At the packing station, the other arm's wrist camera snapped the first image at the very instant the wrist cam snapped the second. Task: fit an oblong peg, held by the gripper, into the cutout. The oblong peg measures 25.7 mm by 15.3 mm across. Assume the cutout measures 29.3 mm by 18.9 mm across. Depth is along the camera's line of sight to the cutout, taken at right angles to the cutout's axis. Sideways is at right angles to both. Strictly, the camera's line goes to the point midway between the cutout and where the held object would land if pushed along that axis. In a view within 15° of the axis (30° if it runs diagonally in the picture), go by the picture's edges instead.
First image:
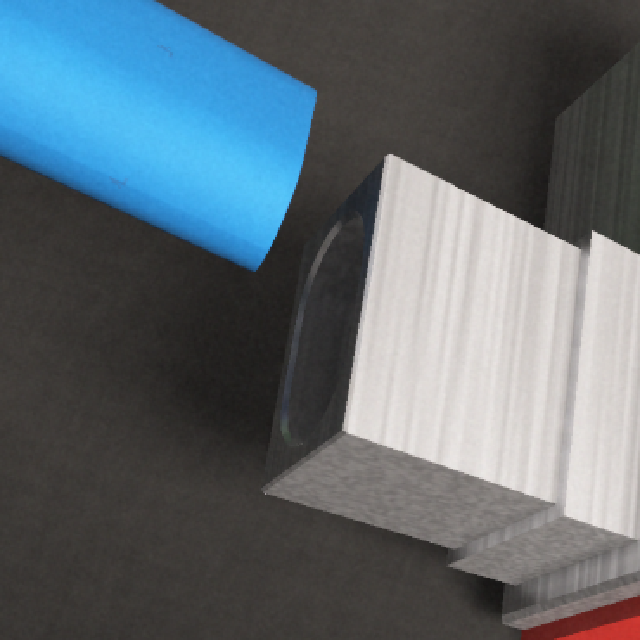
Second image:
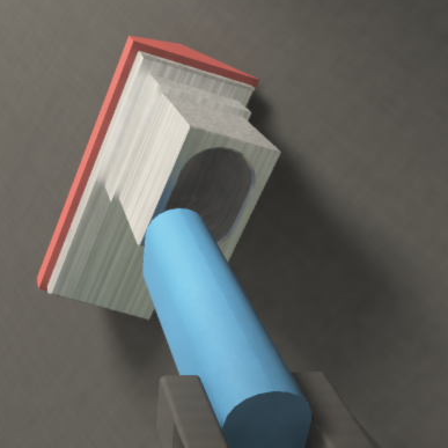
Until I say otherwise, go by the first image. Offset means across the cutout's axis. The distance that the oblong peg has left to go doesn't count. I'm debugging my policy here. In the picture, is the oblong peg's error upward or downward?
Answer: Upward

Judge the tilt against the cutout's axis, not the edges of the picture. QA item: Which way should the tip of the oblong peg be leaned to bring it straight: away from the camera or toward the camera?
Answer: The tip should be leaned 6.1° away from the camera.

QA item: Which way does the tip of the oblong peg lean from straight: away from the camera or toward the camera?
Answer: The tip leans 6.1° toward the camera.

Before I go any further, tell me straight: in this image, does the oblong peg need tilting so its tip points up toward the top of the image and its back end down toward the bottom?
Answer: Yes

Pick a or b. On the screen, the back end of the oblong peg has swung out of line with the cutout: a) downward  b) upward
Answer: b
